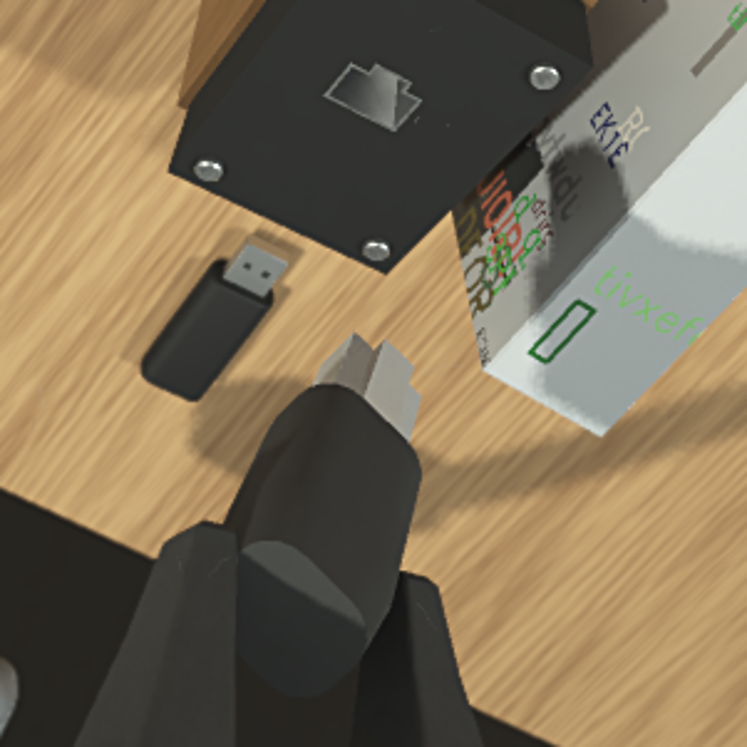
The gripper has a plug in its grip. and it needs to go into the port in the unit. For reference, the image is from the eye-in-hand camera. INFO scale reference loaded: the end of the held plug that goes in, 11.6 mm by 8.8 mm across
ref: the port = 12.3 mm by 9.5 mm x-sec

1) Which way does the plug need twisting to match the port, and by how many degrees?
Counterclockwise, 6°
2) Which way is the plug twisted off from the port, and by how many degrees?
Clockwise, 6°
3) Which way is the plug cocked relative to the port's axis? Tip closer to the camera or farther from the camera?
Farther
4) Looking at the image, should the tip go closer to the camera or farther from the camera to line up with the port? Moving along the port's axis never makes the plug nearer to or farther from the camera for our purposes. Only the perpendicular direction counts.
Closer
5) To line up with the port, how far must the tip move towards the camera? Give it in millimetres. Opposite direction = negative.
6.2
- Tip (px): [371, 379]
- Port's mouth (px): [373, 98]
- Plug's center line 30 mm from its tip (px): [308, 554]
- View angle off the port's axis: 43°
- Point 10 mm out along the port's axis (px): [367, 144]
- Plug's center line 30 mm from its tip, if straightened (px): [346, 652]
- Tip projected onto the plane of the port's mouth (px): [394, 129]
